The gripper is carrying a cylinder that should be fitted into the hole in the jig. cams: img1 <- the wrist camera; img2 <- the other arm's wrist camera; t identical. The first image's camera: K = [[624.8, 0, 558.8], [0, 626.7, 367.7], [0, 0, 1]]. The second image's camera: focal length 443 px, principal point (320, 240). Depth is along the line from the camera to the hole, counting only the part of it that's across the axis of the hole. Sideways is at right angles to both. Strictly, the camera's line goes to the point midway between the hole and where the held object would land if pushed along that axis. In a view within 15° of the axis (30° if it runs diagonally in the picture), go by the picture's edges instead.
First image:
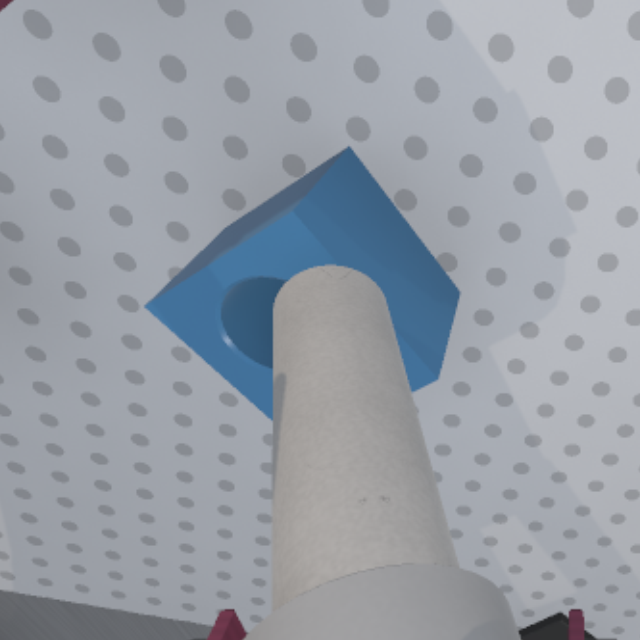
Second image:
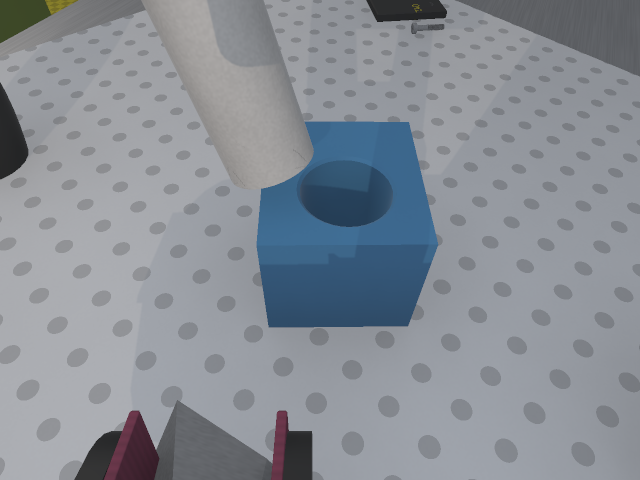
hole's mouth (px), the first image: (277, 329)
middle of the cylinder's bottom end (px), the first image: (332, 314)
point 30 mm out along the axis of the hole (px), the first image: (215, 423)
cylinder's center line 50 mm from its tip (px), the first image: (358, 503)
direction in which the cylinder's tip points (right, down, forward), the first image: [-0.34, -0.56, 0.75]
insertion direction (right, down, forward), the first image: [0.00, -0.59, 0.80]
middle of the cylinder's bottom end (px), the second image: (271, 162)
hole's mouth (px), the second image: (346, 189)
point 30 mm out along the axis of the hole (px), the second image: (356, 82)
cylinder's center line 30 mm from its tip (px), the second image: (218, 33)
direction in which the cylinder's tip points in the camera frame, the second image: [0.28, 0.72, 0.63]
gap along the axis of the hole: 8.7 mm
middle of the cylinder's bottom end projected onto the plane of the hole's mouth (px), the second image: (273, 188)
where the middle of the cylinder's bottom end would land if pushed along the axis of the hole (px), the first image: (344, 292)
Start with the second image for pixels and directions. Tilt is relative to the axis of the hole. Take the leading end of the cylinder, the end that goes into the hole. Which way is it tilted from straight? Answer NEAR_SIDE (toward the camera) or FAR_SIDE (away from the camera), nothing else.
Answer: NEAR_SIDE
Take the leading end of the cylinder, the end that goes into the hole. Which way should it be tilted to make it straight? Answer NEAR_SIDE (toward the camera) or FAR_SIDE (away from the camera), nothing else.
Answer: FAR_SIDE
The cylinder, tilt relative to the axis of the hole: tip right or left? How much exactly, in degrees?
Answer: right, 17°
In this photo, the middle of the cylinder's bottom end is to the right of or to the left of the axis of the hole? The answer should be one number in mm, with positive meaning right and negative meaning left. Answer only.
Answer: -18.4
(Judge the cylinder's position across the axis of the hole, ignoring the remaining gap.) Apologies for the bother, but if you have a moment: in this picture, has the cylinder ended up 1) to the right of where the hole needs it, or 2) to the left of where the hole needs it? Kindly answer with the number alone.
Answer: 2
